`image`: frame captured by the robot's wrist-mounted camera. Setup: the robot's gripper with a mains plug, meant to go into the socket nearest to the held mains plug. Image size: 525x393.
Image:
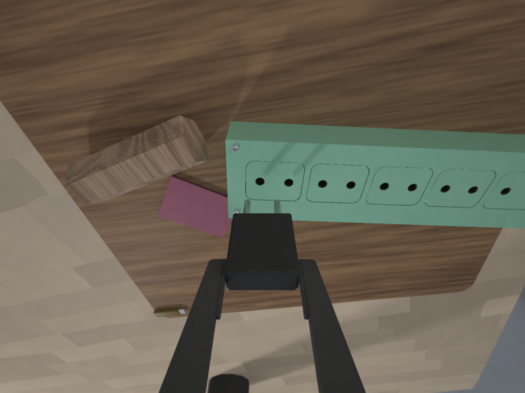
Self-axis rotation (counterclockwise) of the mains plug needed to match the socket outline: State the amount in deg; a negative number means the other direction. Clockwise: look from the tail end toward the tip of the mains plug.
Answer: -3
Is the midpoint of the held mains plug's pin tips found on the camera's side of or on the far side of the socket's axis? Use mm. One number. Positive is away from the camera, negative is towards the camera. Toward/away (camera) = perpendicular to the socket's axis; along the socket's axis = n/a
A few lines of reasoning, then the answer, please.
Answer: Tip at [262, 201], socket at [274, 182]
Gap along the axis ≈ 9.2 mm
Pushed straight in, it lands at [262, 193]
Its miss has a component of 10.8 px away from the camera
Scale that way ≈ 1.24 px/mm
Offset = 10.8 / 1.24 = 8.7 mm
Answer: 8.7
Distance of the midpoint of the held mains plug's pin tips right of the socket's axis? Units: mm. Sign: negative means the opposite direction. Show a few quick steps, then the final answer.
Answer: Tip at [262, 201], socket at [274, 182]
Gap along the axis ≈ 9.2 mm
Pushed straight in, it lands at [262, 193]
Its miss has a component of 12.5 px left
Scale that way ≈ 1.5 px/mm
Offset = 12.5 / 1.5 = 8.3 mm
Answer: -8.3
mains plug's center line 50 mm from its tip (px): [262, 262]
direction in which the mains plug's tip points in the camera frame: [0.00, -0.58, 0.82]
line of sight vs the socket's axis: 32°
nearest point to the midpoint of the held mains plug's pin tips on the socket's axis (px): [274, 190]
